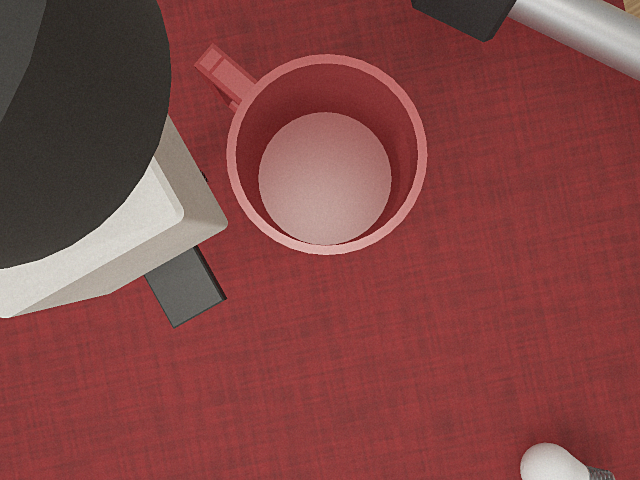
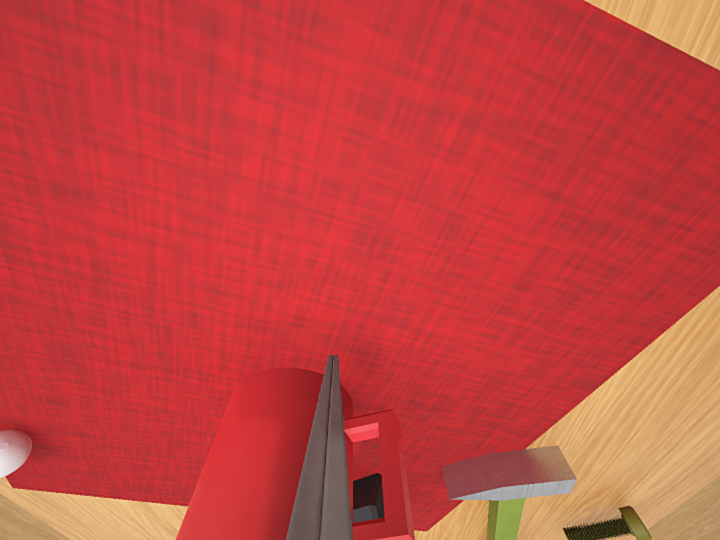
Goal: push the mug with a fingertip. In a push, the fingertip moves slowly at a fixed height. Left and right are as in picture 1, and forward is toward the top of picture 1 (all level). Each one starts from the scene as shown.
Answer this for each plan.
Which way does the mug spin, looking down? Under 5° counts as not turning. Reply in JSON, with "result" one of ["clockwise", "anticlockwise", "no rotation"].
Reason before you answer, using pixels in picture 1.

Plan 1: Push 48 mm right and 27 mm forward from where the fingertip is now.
Center of mass: (315, 162)
Path: (196, 183) to (292, 129)
Looking along the push, its line passes 23 mm left of the center of mass.
Pushing on the left turns it clockwise.
Answer: {"result": "clockwise"}

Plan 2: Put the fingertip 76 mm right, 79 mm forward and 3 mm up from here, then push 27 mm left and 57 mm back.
Center of mass: (315, 162)
Path: (346, 25) to (292, 139)
Looking along the push, its line passes 17 mm right of the center of mass.
Pushing on the right turns it counterclockwise.
Answer: {"result": "anticlockwise"}

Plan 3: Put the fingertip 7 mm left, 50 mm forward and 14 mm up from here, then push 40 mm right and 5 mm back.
Center of mass: (315, 162)
Path: (176, 75) to (259, 85)
Looking along the push, its line passes 34 mm left of the center of mass.
Pushing on the left turns it clockwise.
Answer: {"result": "clockwise"}

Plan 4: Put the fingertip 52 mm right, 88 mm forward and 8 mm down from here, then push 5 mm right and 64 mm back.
Center of mass: (315, 162)
Path: (300, 16) to (310, 139)
Looking along the push, its line passes 1 mm right of the center of mass.
That leaves almost no lever to turn it.
Answer: {"result": "no rotation"}

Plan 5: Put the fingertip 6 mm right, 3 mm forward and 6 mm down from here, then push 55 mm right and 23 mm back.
Center of mass: (315, 162)
Path: (211, 178) to (317, 223)
Looking along the push, its line passes 25 mm right of the center of mass.
Pushing on the right turns it counterclockwise.
Answer: {"result": "anticlockwise"}

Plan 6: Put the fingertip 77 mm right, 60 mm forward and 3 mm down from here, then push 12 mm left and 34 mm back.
Center of mass: (315, 162)
Path: (349, 65) to (327, 132)
Looking along the push, its line passes 1 mm right of the center of mass.
That leaves almost no lever to turn it.
Answer: {"result": "no rotation"}

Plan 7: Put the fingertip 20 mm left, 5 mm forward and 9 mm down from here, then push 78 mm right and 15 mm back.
Center of mass: (315, 162)
Path: (161, 175) to (312, 203)
Looking along the push, its line passes 17 mm right of the center of mass.
Pushing on the right turns it counterclockwise.
Answer: {"result": "anticlockwise"}

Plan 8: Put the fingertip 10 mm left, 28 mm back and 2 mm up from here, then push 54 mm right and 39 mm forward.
Center of mass: (315, 162)
Path: (176, 238) to (284, 160)
Looking along the push, its line passes 12 mm left of the center of mass.
Pushing on the left turns it clockwise.
Answer: {"result": "clockwise"}
